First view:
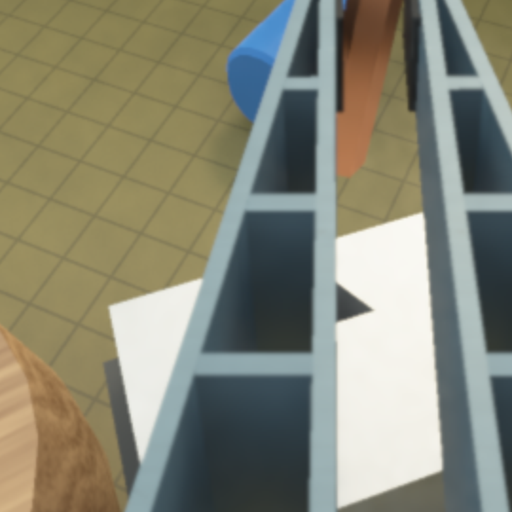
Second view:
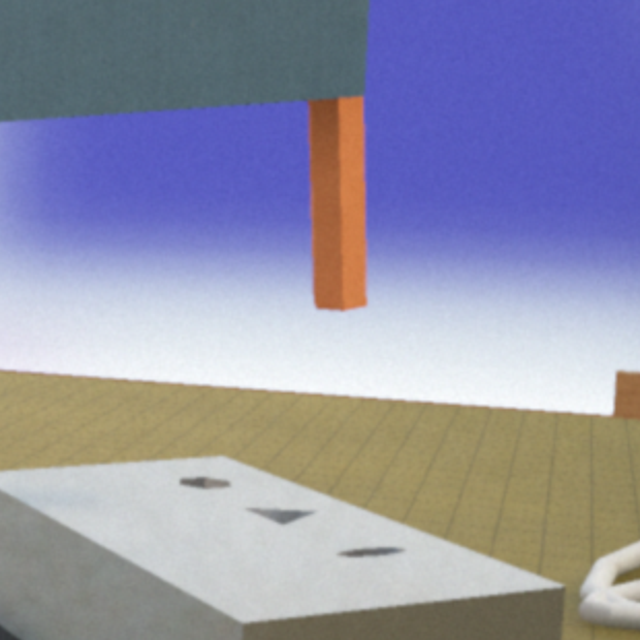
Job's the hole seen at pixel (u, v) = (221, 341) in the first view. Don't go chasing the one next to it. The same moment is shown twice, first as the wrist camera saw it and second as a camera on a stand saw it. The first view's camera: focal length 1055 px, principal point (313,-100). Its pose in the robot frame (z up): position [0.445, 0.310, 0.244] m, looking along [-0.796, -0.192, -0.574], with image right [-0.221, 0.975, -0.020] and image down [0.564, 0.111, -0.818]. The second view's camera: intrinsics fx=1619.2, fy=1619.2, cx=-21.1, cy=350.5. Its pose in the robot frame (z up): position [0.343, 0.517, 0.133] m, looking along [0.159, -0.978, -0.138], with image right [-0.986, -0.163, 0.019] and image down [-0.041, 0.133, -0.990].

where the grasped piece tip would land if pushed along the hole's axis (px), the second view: (329,515)
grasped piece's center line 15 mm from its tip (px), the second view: (337,198)
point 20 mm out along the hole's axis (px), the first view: (212,269)
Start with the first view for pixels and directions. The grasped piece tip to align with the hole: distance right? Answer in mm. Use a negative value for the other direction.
-22.0
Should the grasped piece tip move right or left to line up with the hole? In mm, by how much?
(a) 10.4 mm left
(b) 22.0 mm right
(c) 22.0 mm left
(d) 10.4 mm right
c
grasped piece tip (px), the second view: (340,304)
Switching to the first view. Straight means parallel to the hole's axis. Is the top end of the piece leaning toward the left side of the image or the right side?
Right side
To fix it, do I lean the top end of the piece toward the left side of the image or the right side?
Left side
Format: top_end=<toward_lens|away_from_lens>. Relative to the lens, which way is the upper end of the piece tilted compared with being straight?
top_end=toward_lens
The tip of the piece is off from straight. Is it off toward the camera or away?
away
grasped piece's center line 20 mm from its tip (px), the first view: (357,80)
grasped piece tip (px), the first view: (341,157)
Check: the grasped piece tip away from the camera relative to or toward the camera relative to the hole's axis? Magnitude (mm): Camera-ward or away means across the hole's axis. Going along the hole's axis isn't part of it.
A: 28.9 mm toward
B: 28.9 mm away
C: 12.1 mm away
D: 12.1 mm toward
C
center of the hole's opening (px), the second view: (205,482)
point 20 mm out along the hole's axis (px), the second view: (210,355)
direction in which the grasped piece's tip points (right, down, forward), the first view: [-0.11, 0.75, 0.66]
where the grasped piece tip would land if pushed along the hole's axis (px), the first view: (341,271)
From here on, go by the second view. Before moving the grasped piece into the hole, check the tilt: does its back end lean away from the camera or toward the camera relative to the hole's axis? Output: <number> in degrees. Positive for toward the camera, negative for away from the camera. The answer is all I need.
8.6
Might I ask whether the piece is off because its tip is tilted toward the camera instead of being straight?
No
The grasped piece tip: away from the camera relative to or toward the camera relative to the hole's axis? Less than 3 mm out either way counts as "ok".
toward
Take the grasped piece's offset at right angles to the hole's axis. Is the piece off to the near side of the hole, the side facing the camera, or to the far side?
near
